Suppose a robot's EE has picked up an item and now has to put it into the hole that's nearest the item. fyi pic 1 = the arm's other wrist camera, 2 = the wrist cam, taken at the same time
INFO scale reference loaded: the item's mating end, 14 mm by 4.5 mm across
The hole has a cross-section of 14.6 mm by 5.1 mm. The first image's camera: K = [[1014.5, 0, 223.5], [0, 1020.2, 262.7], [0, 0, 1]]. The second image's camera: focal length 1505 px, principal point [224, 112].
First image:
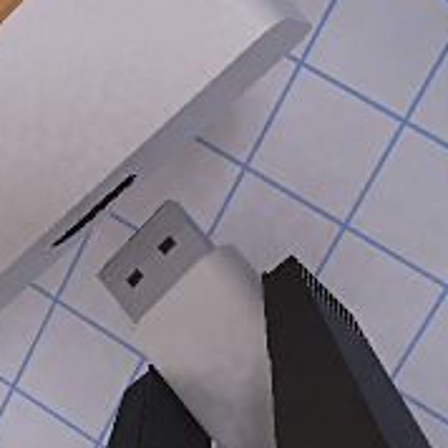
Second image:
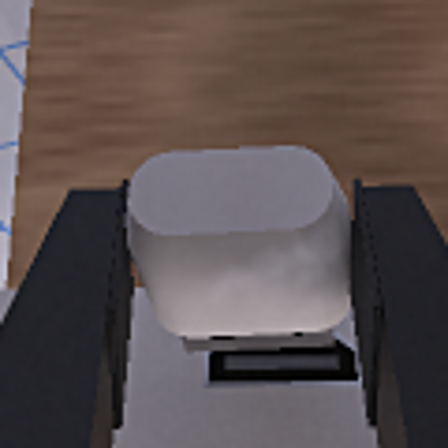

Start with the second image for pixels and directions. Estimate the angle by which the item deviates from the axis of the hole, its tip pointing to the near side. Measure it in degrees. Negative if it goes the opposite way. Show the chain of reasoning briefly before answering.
If it were straight, the item would be seen about 30° from end-on
It's seen about 20° from end-on
Its back end leans 30 - 20 = 10° to the near side, so its tip points to the far side
=> -10
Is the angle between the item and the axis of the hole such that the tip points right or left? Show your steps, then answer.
Tip at [259, 327]
30 mm back along its center line: [232, 199]
If it were straight, that would be at [264, 139]
The difference has a component of 29.5 px left
At about 12.69 px/mm, that's 29.5 / 12.69 = 2.3 mm
Its back end leans asin(2.3 / 30) = 4° that way, so its tip points right
=> Right
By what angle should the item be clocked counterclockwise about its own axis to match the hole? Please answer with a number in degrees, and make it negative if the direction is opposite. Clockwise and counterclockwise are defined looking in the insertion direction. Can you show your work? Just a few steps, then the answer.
Across its tip, its midline runs from [186, 330] to [333, 323]
Matched to the hole, that would run from [186, 330] to [332, 323]
So it's rolled about 0°
=> 0
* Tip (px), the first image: [138, 237]
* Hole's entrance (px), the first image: [96, 210]
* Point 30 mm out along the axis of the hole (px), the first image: [239, 392]
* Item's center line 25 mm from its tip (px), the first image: [261, 387]
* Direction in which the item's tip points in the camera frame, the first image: [-0.62, -0.74, 0.26]
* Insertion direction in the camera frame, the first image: [-0.62, -0.78, 0.06]
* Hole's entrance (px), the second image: [282, 358]
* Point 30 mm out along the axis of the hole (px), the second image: [291, 184]
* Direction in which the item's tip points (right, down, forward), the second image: [0.09, 0.46, 0.88]
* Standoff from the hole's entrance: 6.4 mm
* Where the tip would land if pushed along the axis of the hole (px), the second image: [258, 359]
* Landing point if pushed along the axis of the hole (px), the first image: [108, 198]
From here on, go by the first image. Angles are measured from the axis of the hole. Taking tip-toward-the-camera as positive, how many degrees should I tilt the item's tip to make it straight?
12 degrees
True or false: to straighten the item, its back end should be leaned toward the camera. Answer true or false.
false
